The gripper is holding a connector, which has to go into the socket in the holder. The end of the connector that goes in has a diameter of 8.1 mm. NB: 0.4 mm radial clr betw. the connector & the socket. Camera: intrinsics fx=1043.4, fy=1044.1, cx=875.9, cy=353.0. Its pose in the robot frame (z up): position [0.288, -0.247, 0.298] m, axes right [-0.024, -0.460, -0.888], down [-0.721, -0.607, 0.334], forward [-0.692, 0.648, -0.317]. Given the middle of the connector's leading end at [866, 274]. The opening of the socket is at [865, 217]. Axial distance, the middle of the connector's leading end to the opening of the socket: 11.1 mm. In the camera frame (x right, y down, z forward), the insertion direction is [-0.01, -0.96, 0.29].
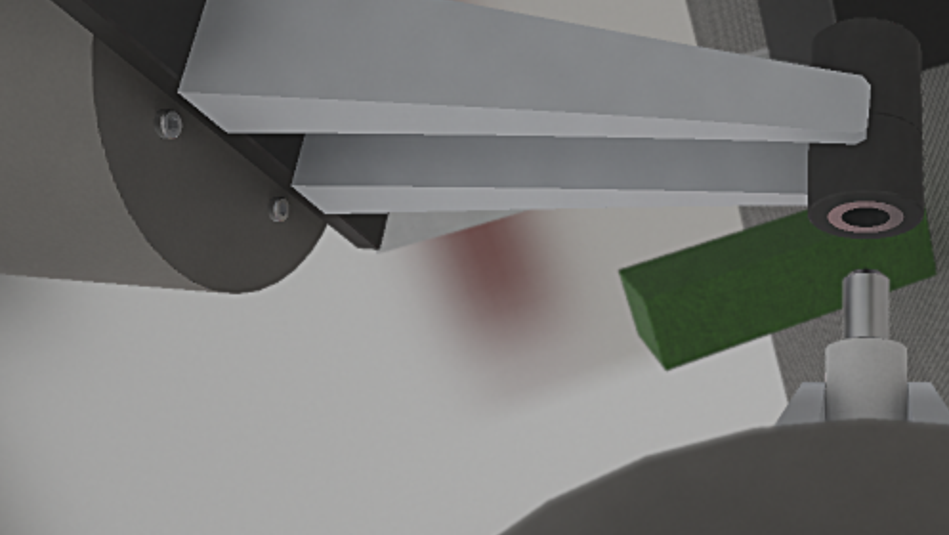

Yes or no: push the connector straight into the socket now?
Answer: Yes. It's lined up and straight, so slide it straight in.

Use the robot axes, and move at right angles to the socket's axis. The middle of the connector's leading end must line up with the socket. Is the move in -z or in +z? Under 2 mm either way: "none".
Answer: none

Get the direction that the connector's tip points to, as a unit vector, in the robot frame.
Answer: [0.49, 0.77, -0.40]

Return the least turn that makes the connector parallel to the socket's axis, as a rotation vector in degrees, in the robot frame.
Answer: [0, 0, 0]

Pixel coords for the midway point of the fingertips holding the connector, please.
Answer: [866, 409]

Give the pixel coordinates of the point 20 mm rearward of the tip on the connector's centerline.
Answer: [866, 383]

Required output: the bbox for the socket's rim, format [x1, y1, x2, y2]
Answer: [841, 207, 890, 227]

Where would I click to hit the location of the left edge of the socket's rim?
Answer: [841, 217]

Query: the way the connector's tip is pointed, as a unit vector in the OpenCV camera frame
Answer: [-0.01, -0.96, 0.29]

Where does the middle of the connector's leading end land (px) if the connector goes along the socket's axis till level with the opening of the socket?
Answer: [865, 217]

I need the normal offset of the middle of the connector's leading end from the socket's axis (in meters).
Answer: 0.0000 m
